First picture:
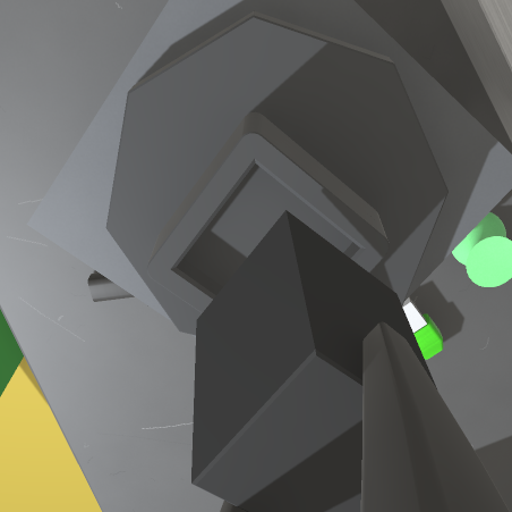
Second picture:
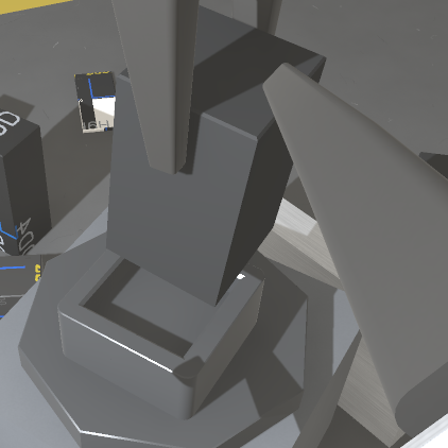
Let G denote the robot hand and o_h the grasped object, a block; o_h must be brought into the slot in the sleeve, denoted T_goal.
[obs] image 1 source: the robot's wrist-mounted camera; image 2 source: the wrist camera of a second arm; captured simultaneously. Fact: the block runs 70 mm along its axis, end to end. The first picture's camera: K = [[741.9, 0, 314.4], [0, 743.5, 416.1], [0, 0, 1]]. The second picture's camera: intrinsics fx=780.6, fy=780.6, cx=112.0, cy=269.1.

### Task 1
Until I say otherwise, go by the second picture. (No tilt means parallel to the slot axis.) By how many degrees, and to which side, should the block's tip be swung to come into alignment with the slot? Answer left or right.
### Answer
4 degrees, right
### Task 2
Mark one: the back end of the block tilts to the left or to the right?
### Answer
right
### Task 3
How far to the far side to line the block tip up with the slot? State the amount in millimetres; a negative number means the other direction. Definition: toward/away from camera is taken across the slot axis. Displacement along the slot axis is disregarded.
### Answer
1.1
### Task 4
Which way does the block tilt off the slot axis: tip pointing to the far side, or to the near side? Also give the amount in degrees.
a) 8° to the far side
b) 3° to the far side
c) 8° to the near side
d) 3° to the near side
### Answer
b
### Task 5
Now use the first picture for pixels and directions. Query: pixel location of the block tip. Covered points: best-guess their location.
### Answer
(296, 305)
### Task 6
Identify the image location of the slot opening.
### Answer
(268, 259)
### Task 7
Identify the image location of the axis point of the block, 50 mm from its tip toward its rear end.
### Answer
(316, 410)
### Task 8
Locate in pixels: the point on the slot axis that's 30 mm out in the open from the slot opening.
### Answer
(267, 299)
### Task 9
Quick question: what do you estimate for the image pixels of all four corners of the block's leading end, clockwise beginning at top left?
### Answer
(286, 212), (393, 293), (306, 385), (199, 318)
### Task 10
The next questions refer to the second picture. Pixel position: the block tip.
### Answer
(190, 238)
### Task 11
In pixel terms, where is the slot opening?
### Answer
(162, 290)
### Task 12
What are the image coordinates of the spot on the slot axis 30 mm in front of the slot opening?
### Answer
(164, 232)
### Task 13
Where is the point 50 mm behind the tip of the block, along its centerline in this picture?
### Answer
(213, 123)
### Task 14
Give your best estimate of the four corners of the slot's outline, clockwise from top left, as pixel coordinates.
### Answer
(144, 233), (240, 276), (183, 355), (82, 303)
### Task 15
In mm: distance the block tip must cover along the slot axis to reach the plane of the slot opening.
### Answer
28.6 mm
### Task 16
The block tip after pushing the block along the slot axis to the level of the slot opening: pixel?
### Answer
(186, 293)
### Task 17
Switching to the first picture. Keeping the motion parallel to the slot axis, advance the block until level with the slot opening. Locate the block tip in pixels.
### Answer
(294, 267)
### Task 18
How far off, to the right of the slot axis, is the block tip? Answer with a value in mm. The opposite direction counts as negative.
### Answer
8.3
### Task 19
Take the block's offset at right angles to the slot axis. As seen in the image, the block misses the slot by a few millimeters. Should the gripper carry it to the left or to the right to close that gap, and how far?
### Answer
To the left, 8.3 mm
